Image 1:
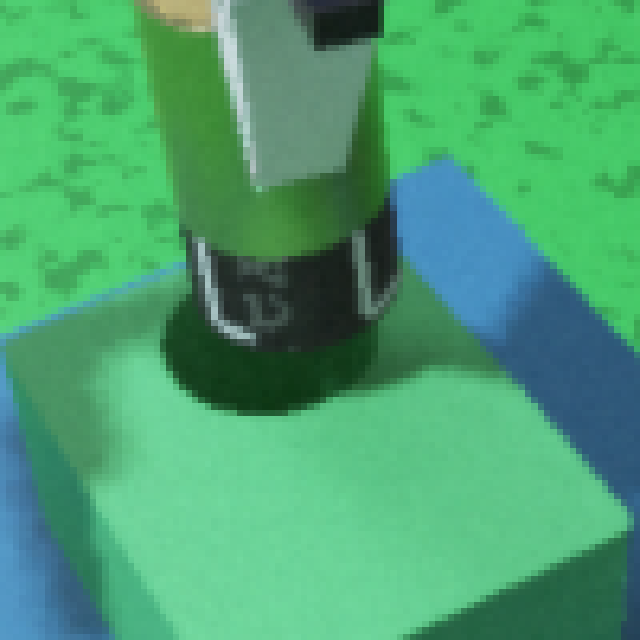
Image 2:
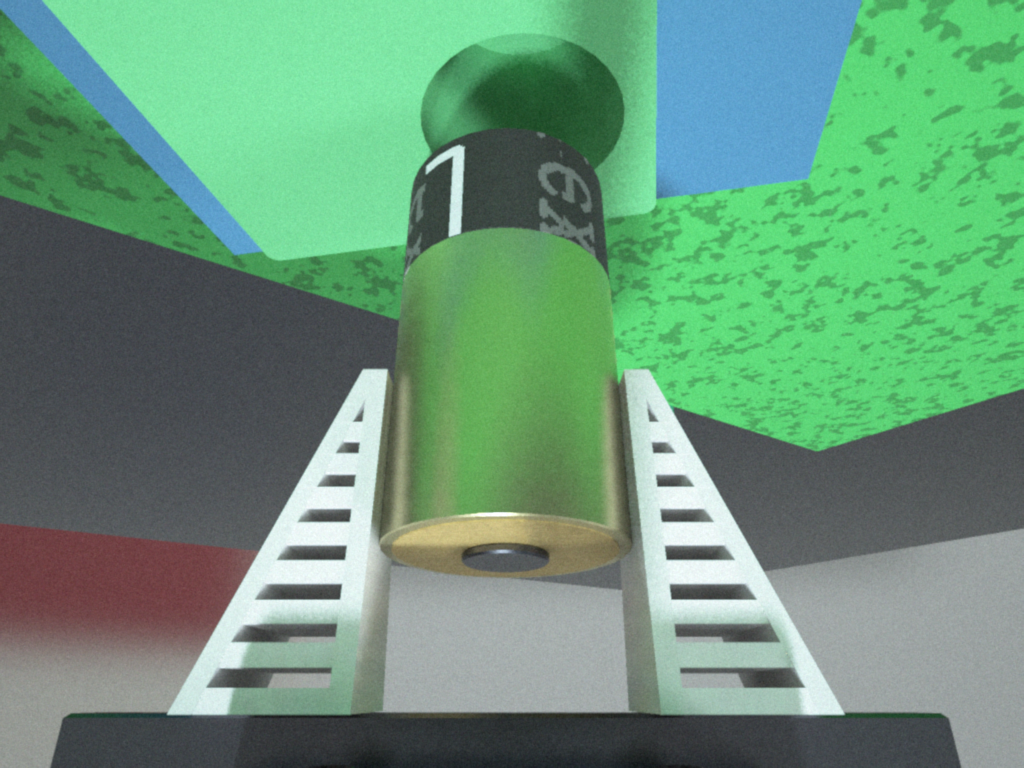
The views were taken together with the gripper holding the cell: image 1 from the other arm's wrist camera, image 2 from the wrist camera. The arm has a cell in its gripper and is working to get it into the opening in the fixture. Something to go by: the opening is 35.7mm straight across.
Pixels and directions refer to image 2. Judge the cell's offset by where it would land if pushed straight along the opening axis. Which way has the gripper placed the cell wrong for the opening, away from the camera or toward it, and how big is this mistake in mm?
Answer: Away from the camera, 5 mm.

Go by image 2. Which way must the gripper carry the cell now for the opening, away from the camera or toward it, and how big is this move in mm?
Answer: Toward the camera, 5 mm.

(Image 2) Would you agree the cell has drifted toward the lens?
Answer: No

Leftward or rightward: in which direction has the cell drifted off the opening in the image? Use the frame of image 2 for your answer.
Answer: Leftward

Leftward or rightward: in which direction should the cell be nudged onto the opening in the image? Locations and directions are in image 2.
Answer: Rightward

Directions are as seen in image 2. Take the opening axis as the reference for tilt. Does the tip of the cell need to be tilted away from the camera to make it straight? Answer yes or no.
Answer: no

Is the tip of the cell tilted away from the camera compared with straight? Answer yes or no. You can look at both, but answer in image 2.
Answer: yes

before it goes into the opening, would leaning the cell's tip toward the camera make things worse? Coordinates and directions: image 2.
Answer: no
